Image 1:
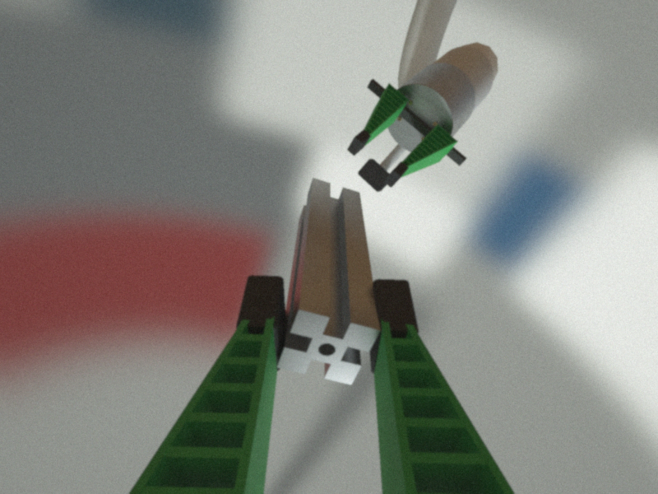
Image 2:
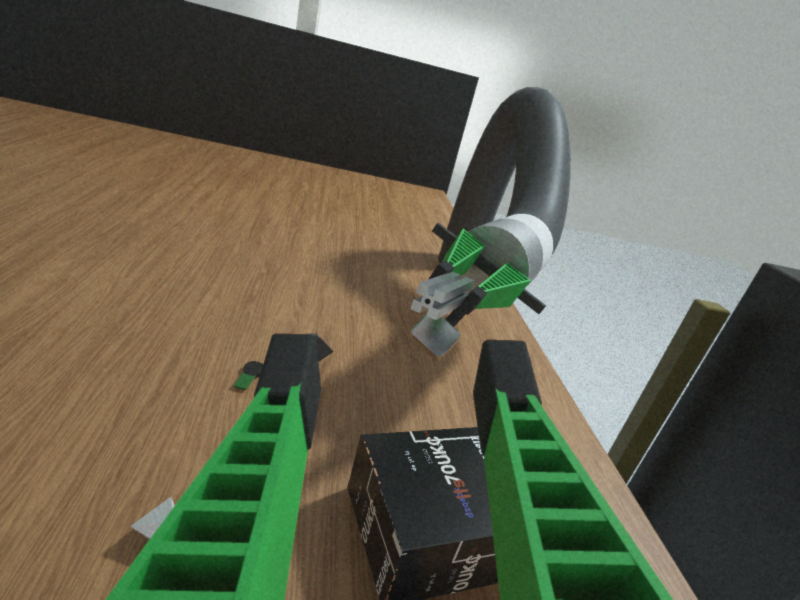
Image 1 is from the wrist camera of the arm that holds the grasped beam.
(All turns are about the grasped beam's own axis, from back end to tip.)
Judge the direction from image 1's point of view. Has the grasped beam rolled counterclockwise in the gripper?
No

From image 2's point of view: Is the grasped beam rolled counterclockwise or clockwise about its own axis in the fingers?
Counterclockwise

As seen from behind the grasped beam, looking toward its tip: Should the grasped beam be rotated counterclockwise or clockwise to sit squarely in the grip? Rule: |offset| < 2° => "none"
Counterclockwise
